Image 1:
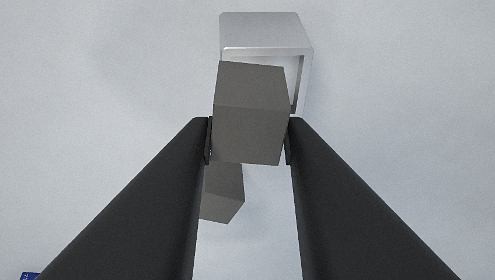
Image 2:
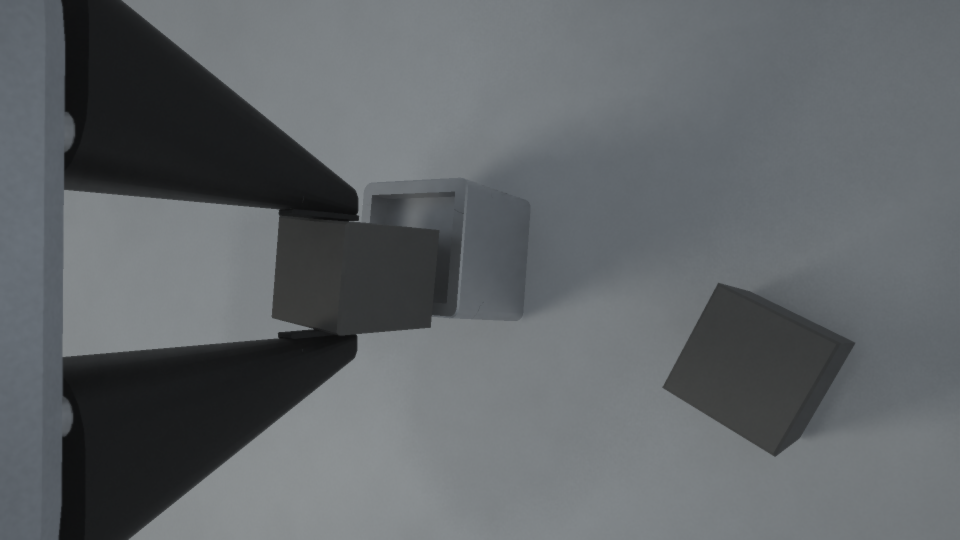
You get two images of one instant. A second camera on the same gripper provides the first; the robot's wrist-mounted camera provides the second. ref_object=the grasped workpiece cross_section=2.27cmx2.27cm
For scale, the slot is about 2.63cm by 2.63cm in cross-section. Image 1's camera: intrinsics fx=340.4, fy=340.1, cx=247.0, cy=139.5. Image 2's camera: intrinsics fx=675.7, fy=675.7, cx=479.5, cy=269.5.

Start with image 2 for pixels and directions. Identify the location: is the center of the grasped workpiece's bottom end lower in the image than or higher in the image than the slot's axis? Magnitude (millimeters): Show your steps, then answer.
Leading end at [401, 273], slot at [407, 246]
Gap along the axis ≈ 1.7 mm
Pushed straight in, it lands at [405, 274]
Its miss has a component of 27.3 px toward the bottom of the picture
Scale that way ≈ 4.11 px/mm
Offset = 27.3 / 4.11 = 6.6 mm
Answer: 6.6 mm lower

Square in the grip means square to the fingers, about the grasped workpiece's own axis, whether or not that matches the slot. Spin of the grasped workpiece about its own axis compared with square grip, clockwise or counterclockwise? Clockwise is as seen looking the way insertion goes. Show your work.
Across its leading end, its midline runs from [397, 317] to [405, 228]
Square in the fingers, that would run from [401, 318] to [401, 228]
So it's rolled about 6° clockwise
Answer: Clockwise

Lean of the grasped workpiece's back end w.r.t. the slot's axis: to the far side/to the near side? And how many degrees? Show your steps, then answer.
Leading end at [401, 273]
20 mm back along its center line: [336, 273]
If it were straight, that would be at [341, 265]
The difference has a component of 4.1 px to the far side
At about 3.29 px/mm, that's 4.1 / 3.29 = 1.2 mm
Its back end leans asin(1.2 / 20) = 3° that way, so its leading end points to the near side
Answer: 3 deg to the far side

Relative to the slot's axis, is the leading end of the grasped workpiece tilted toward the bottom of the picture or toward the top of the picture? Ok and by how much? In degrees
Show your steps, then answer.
Leading end at [401, 273]
20 mm back along its center line: [336, 273]
If it were straight, that would be at [341, 265]
The difference has a component of 7.8 px toward the bottom of the picture
At about 4.61 px/mm, that's 7.8 / 4.61 = 1.7 mm
Its back end leans asin(1.7 / 20) = 5° that way, so its leading end points toward the top of the picture
Answer: 5 deg up

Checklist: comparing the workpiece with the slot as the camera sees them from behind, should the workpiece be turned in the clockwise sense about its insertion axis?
No
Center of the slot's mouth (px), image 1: [265, 87]
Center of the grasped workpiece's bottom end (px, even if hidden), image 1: [247, 90]
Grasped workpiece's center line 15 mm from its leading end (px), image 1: [248, 113]
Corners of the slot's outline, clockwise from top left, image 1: [230, 56], [304, 55], [295, 113], [230, 115]
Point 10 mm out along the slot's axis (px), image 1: [268, 103]
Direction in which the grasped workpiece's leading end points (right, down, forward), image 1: [0.00, -0.63, 0.78]
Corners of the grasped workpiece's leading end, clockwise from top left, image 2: [374, 225], [439, 232], [430, 325], [367, 311]
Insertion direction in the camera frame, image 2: [0.55, 0.09, 0.83]
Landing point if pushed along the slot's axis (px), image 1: [247, 88]
